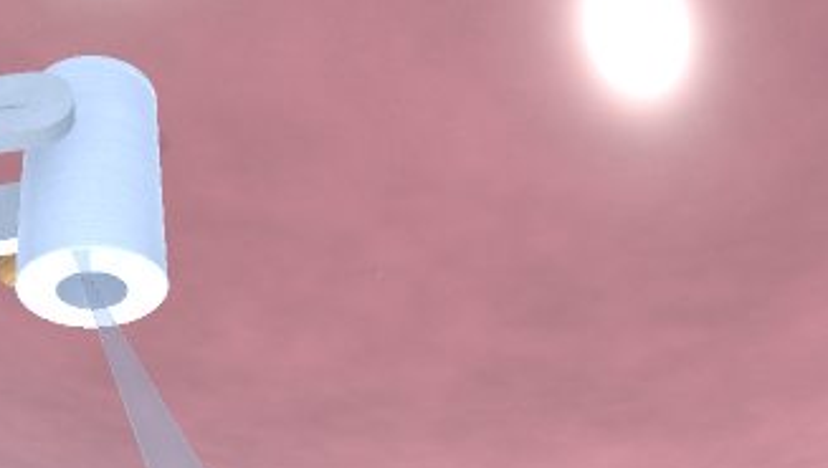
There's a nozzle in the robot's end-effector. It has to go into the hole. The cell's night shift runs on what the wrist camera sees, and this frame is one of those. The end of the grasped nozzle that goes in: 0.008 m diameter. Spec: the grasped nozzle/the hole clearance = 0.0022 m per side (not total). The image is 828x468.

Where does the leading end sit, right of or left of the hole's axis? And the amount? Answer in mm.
Left, 1.0 mm
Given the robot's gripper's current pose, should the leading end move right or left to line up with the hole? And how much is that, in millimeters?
Right, 1.0 mm
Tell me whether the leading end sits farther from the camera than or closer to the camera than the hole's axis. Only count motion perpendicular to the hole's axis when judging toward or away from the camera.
Closer
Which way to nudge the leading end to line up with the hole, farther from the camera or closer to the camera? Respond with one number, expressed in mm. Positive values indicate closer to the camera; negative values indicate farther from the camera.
-4.7
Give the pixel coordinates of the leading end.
[85, 278]
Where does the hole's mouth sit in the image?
[91, 291]
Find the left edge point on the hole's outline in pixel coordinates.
[55, 291]
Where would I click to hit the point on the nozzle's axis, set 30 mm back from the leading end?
[157, 434]
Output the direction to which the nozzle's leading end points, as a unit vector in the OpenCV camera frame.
[-0.45, -0.69, 0.57]
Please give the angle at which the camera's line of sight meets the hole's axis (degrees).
59 degrees
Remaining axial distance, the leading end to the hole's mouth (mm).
0.4 mm
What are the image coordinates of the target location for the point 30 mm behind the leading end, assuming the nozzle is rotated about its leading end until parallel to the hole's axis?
[89, 450]
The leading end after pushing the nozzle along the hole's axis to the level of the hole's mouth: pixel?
[85, 276]
